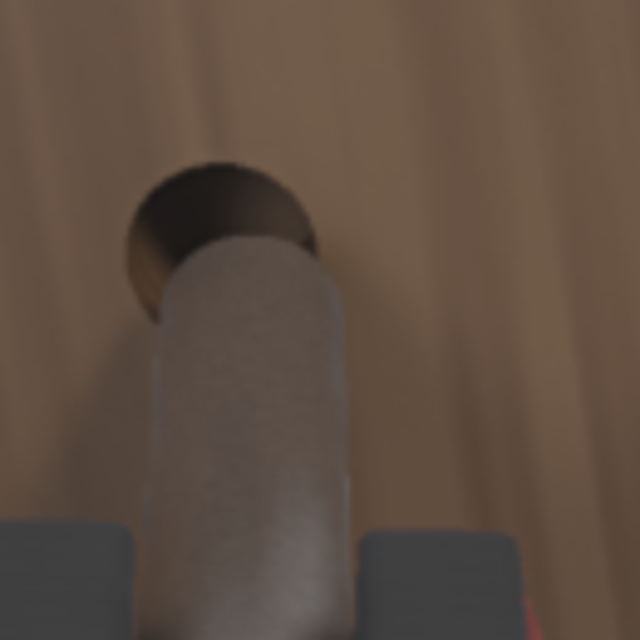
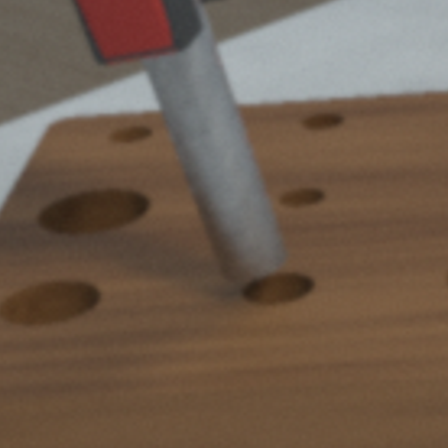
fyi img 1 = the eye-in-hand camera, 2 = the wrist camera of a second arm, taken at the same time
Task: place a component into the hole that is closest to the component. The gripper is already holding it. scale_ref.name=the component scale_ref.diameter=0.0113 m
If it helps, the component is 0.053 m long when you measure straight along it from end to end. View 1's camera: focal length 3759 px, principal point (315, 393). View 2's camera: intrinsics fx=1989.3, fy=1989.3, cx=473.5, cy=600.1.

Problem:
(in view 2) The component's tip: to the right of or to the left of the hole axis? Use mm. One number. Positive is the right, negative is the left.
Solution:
-3.1
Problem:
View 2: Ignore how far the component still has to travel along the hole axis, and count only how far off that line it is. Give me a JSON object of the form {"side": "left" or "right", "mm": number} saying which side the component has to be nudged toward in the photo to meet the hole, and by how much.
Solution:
{"side": "right", "mm": 3.1}
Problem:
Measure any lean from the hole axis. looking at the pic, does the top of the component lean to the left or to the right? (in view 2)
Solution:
left
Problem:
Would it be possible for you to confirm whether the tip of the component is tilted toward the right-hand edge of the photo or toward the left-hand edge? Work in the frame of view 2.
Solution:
It is tilted toward the right-hand edge.
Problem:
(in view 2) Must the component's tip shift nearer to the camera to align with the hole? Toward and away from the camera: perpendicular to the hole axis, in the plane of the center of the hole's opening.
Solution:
no
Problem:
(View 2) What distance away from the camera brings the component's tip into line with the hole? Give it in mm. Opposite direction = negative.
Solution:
+1.3
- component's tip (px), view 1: (251, 319)
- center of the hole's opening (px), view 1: (221, 256)
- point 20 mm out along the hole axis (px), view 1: (192, 348)
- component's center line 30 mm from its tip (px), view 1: (245, 559)
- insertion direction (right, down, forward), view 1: [0.06, -0.30, 0.95]
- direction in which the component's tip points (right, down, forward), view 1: [0.00, -0.45, 0.89]
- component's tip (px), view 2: (254, 264)
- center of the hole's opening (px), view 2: (278, 288)
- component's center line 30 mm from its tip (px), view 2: (192, 90)
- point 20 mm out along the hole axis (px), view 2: (260, 171)
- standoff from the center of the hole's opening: 5.3 mm
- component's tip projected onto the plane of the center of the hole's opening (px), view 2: (259, 294)
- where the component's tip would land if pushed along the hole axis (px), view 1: (258, 296)
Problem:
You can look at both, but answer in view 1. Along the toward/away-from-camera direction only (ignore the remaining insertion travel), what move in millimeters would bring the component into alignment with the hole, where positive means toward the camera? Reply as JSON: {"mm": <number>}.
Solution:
{"mm": 1.7}
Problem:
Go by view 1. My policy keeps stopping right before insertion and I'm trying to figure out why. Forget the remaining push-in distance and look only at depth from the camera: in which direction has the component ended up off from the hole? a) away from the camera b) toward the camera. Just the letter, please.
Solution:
a
